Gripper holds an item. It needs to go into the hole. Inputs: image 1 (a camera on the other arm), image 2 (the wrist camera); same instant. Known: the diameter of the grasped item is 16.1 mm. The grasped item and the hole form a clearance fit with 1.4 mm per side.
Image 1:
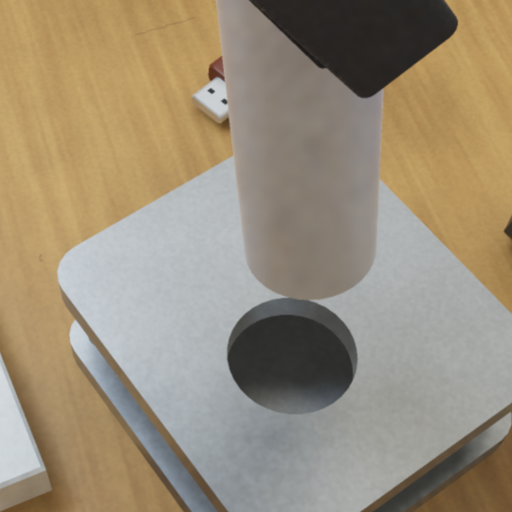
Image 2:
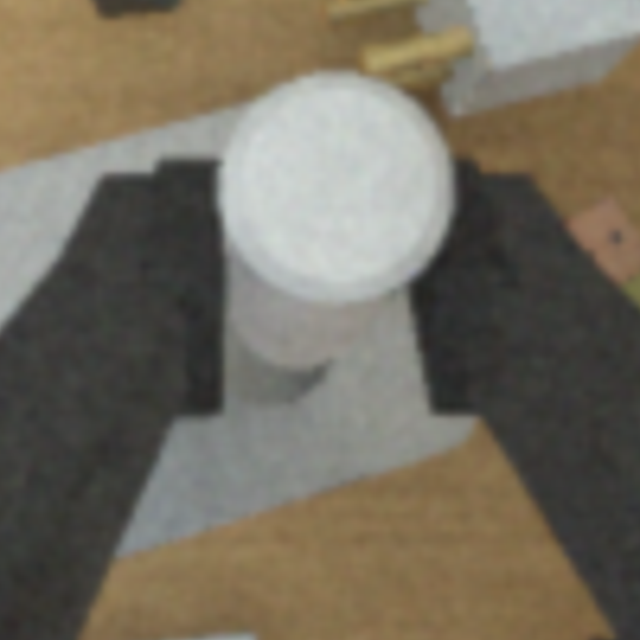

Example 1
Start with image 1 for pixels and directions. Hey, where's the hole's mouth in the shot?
(292, 354)
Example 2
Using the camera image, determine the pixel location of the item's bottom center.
(310, 252)
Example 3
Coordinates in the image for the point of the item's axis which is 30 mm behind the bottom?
(303, 73)
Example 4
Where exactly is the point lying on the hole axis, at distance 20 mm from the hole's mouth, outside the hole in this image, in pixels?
(304, 283)
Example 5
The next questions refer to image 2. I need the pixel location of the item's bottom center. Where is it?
(299, 298)
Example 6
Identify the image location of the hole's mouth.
(267, 334)
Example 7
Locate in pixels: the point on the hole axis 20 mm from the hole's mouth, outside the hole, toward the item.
(290, 309)
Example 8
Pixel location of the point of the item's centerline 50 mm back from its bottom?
(317, 243)
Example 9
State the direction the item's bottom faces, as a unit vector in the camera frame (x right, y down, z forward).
[-0.03, 0.12, 0.99]
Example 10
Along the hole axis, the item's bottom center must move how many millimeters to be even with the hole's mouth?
27 mm
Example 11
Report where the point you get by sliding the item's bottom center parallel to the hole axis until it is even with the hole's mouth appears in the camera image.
(267, 333)
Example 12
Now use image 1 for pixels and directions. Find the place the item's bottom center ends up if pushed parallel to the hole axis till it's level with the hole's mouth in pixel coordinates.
(292, 353)
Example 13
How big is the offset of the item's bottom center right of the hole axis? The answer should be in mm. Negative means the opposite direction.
0
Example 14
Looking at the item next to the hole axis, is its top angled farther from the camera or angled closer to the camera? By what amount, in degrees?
Farther, 4°
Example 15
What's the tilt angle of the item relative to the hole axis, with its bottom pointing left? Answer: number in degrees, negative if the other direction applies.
-7
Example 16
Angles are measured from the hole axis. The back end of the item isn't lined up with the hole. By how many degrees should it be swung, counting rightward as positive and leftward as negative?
+7°
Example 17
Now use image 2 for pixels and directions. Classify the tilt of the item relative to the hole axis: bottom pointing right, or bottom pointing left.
Right
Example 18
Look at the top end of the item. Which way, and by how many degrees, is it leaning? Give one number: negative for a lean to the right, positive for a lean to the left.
+7°
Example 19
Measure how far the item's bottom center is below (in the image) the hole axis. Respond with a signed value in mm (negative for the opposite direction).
0
